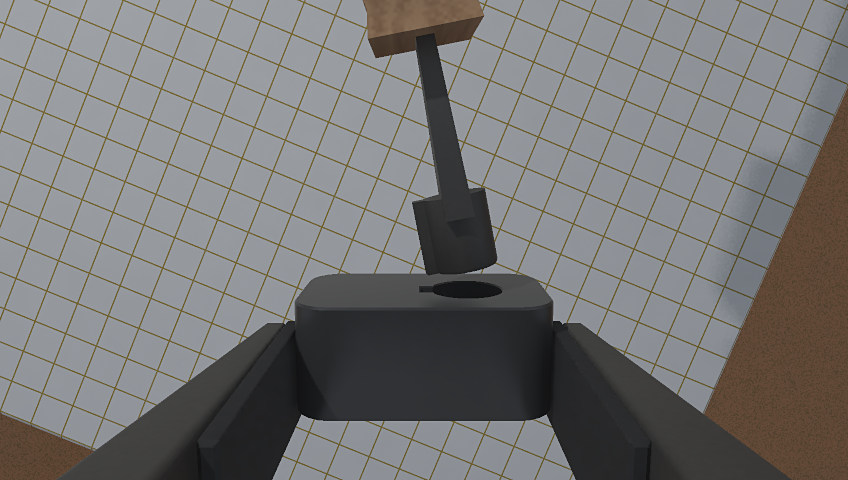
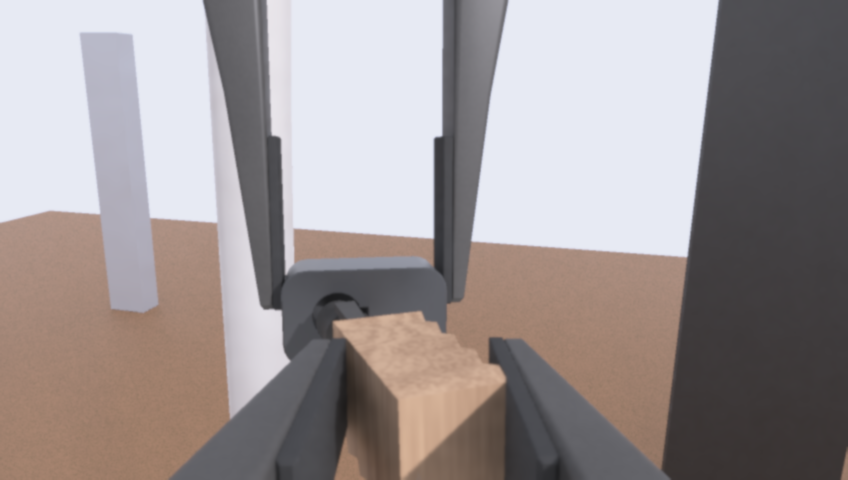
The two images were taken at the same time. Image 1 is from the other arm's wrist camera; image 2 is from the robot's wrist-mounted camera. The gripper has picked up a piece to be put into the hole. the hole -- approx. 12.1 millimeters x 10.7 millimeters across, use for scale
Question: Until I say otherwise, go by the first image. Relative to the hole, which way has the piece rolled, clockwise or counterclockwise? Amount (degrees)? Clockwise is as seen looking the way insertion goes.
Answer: Counterclockwise, 1 deg

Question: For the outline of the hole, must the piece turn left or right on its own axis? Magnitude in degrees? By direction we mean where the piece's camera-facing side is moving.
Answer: Left, 1 deg

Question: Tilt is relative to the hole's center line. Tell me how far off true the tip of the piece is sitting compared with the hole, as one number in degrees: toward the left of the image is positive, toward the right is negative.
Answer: -11°

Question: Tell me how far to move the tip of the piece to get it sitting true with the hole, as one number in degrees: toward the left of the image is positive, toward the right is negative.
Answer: 11°

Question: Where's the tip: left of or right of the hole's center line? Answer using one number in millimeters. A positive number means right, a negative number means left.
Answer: +0.1
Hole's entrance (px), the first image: (466, 289)
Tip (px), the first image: (466, 266)
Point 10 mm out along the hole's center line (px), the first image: (466, 222)
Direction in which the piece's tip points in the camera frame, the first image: [0.19, 0.97, 0.15]
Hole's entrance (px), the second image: (337, 316)
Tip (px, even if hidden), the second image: (337, 321)
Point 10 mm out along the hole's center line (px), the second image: (338, 329)
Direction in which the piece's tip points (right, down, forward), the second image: [-0.34, -0.13, 0.93]
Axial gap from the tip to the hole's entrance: 3.5 mm
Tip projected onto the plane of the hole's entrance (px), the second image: (336, 317)
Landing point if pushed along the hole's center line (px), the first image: (466, 289)

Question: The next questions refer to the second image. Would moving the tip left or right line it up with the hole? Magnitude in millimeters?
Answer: Right, 0.1 mm
